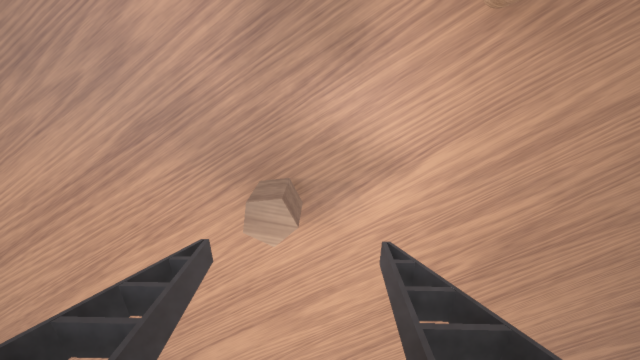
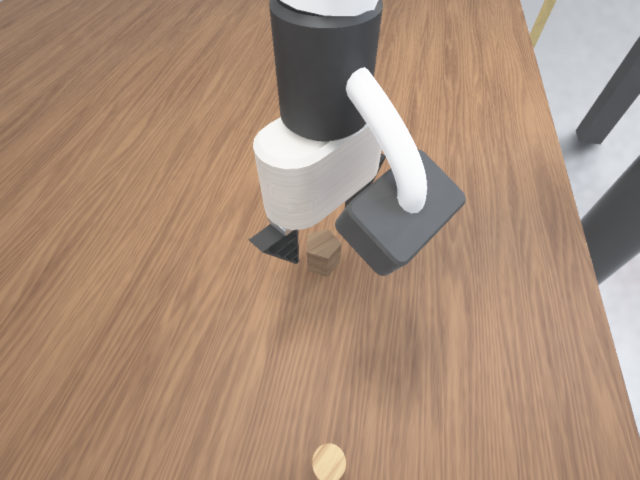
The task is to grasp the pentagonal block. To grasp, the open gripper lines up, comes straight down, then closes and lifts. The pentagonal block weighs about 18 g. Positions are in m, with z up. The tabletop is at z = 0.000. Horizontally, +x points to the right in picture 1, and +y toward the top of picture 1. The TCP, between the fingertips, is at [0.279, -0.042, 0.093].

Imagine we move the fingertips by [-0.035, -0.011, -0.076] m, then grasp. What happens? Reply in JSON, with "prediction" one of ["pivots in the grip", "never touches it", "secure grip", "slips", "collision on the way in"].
{"prediction": "secure grip"}
